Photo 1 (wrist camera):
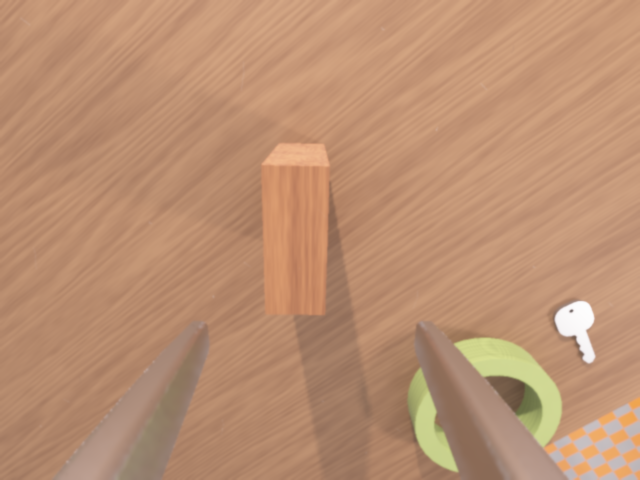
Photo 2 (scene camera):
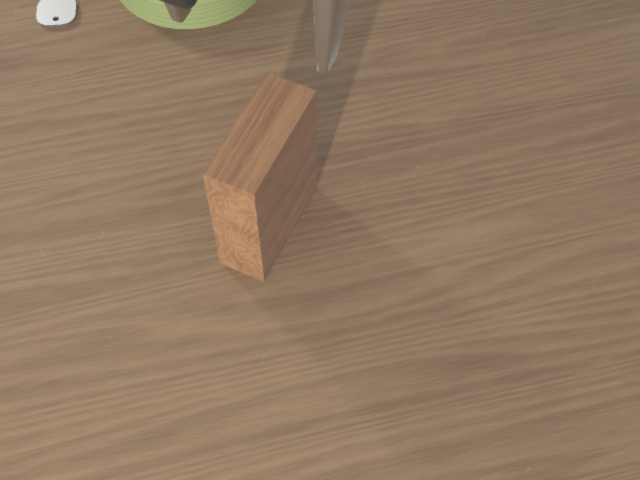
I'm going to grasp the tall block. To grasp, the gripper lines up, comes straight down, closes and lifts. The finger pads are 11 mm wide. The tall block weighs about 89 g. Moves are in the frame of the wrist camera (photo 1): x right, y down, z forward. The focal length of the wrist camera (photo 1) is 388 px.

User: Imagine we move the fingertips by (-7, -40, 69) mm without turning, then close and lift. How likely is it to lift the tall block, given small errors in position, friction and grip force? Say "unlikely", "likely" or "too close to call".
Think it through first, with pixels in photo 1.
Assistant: Open fingertips: (235, 219) and (367, 220)
Their height above the table: 53 mm
Way in: clear.
The fingers overlap it by 33 mm from their tips.
Width at the pads: 26 mm
Once gripped, the pads press on it head-on.
Weight: about 89 g
Center of mass: (298, 216), 1 mm horizontally from the middle of where it's gripped
The pads can hold that.
Answer: likely

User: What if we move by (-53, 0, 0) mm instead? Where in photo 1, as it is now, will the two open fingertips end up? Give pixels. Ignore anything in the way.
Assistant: (38, 335) and (246, 334)

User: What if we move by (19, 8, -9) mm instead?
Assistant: (264, 369) and (486, 368)
